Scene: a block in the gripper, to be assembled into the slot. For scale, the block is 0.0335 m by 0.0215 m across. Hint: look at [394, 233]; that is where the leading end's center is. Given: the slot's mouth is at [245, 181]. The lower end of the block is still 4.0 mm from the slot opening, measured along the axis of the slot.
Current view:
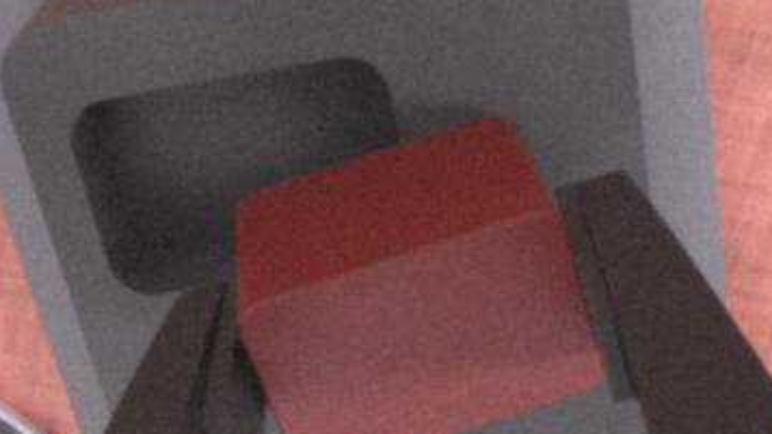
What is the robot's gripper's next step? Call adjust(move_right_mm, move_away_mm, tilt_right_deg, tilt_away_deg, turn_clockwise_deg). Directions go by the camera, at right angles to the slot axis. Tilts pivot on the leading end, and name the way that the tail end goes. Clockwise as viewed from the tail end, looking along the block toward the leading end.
adjust(-18.0, -3.2, -6, 1, 6)
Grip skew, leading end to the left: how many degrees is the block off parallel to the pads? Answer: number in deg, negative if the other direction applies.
6
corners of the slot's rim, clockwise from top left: [58, 107], [382, 49], [421, 250], [120, 302]
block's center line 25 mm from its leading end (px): [422, 335]
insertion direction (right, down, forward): [-0.02, -0.46, 0.89]
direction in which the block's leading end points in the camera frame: [-0.12, -0.45, 0.88]
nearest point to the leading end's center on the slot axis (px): [242, 194]
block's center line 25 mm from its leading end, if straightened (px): [397, 339]
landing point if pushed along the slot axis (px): [394, 219]
